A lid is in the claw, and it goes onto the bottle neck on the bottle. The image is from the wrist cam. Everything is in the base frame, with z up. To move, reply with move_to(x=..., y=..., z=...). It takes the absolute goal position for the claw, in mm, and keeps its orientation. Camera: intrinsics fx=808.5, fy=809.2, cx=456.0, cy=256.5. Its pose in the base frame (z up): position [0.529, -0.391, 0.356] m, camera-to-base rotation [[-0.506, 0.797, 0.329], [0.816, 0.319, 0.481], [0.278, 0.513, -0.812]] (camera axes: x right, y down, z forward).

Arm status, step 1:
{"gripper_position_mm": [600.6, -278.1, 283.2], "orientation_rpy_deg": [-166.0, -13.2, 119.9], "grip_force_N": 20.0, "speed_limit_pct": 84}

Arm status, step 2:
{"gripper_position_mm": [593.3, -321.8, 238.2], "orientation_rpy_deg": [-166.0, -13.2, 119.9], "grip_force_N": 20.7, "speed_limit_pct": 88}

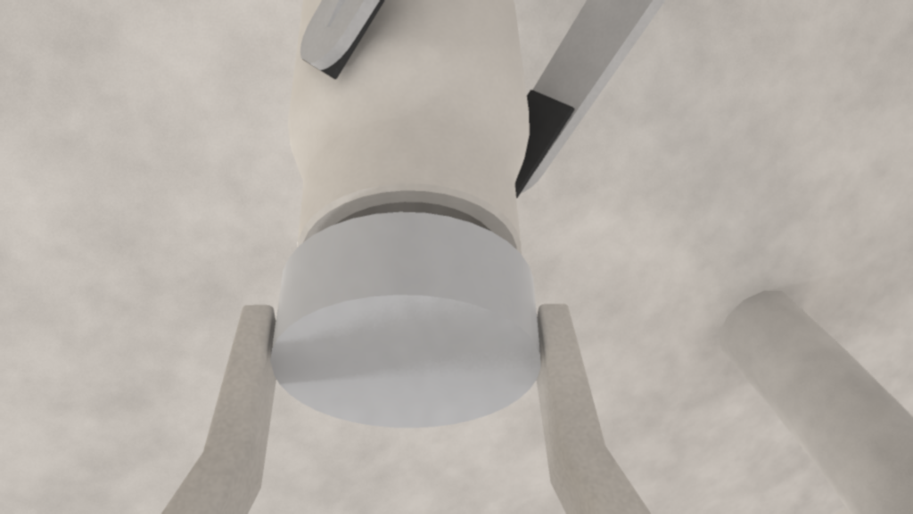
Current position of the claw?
[593.3, -321.8, 238.2]
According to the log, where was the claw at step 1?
[600.6, -278.1, 283.2]
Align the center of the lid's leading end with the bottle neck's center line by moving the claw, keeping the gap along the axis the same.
move_to(x=593.1, y=-321.6, z=238.3)
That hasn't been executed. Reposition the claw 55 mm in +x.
move_to(x=648.3, y=-321.8, z=238.2)
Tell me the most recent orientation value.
[-166.0, -13.2, 119.9]
